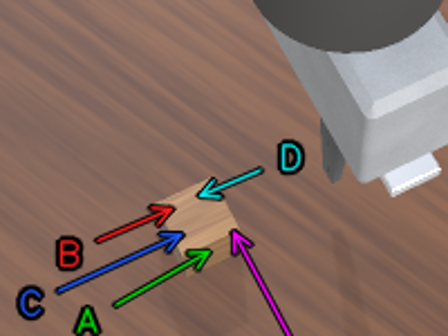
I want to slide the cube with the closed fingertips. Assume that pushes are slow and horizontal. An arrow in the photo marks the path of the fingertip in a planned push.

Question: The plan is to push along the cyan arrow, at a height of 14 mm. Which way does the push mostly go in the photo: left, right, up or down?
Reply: left

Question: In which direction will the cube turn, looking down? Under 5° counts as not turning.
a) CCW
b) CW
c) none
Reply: a
